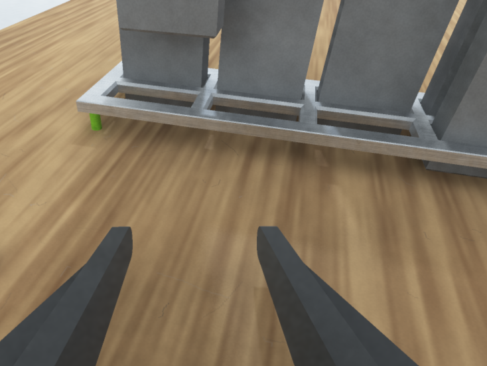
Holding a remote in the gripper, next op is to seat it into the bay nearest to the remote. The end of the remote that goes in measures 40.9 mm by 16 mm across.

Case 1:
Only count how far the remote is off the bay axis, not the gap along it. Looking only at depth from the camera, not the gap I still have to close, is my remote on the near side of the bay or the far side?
It's on the near side.

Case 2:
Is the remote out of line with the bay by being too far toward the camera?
Yes

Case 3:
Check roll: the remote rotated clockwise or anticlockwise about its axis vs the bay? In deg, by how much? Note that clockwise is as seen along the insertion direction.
0°

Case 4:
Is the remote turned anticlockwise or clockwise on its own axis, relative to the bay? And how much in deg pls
0°

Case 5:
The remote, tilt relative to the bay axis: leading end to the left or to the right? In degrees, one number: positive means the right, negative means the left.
1

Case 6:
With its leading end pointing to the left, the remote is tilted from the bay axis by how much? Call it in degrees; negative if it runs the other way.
-1

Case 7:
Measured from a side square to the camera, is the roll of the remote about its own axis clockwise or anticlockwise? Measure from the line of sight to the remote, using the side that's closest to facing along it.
clockwise
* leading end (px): (171, 29)
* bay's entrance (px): (151, 93)
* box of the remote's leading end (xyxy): [122, 21, 220, 38]
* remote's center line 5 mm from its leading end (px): (171, 16)
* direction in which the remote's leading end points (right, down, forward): [-0.02, 0.73, 0.69]
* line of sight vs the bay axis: 68°
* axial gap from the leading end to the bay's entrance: 28.1 mm
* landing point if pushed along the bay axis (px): (172, 95)
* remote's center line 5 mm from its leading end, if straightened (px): (171, 16)
